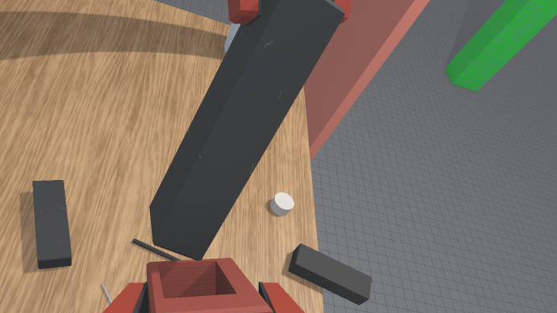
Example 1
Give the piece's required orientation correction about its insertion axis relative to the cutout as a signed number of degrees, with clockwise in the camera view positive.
3.2°

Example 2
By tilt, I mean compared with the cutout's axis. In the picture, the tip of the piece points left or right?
left

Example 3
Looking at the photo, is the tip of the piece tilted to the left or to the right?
To the left.

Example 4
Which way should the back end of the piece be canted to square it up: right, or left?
It should be canted left.

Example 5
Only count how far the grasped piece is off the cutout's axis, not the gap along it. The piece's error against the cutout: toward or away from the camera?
Away

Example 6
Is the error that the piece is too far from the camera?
Yes

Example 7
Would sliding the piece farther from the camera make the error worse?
Yes

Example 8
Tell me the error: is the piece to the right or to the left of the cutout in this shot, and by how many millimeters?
To the left, 8 millimeters

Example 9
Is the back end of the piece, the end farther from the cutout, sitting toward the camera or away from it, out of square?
Toward the camera

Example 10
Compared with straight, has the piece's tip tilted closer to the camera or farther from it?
Farther from the camera.
